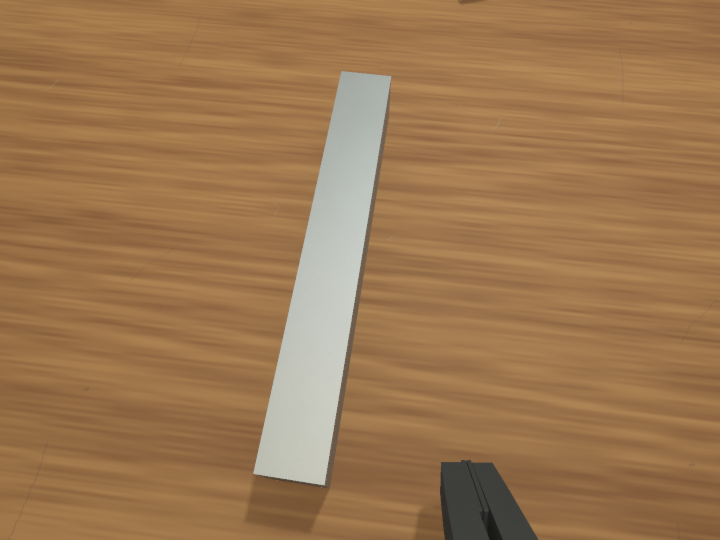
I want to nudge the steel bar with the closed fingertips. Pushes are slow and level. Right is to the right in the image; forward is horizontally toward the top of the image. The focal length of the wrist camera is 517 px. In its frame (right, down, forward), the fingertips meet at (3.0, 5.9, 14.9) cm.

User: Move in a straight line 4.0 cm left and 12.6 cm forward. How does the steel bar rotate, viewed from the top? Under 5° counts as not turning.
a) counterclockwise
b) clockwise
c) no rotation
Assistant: a
